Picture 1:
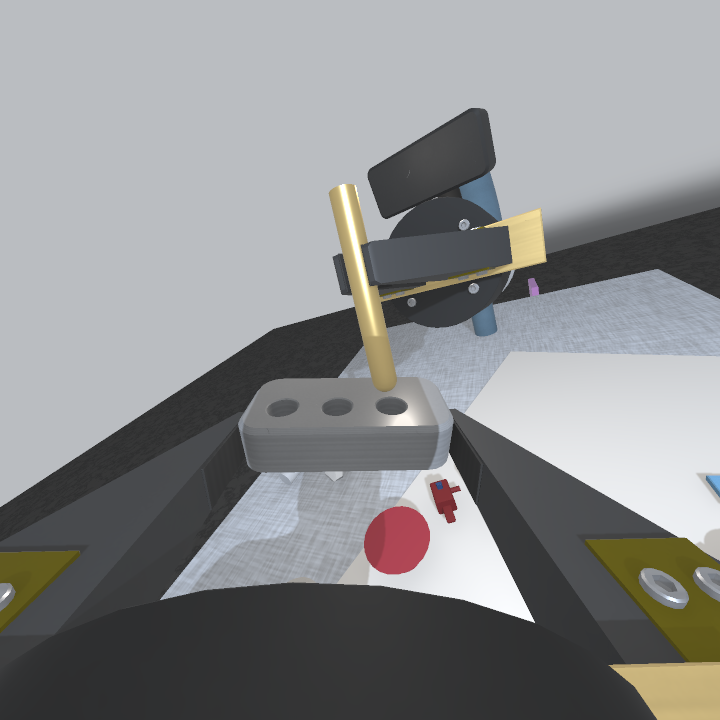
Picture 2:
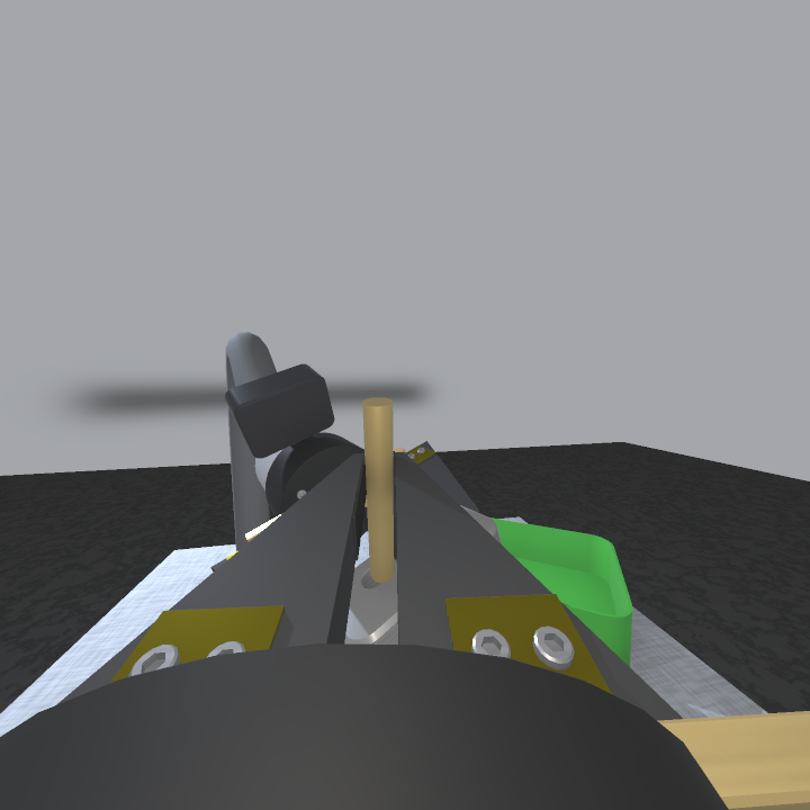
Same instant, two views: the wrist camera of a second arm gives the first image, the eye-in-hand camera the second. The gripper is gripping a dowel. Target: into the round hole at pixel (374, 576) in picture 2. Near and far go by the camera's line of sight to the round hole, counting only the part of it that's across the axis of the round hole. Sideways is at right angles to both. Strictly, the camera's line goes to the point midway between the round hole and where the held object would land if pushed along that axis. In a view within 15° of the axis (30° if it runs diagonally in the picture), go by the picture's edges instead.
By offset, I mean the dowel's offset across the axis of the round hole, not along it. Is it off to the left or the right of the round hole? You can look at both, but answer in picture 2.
right
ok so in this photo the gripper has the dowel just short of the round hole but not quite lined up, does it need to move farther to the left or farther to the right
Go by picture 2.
farther to the left
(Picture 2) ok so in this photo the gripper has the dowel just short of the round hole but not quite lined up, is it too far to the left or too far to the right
too far to the right
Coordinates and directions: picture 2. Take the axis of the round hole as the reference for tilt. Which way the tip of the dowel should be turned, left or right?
It should be turned to the right.
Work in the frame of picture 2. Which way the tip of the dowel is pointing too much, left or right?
It points too much to the left.
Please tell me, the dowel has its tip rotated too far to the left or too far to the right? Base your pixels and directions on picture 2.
Too far to the left.
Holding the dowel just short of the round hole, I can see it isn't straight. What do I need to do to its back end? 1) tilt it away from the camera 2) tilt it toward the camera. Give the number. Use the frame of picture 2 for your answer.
1
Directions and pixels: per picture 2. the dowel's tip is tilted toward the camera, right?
no
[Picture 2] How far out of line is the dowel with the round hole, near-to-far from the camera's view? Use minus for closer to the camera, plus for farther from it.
-6 mm
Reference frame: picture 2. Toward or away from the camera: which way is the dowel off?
Toward the camera
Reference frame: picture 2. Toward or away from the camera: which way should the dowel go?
Away from the camera
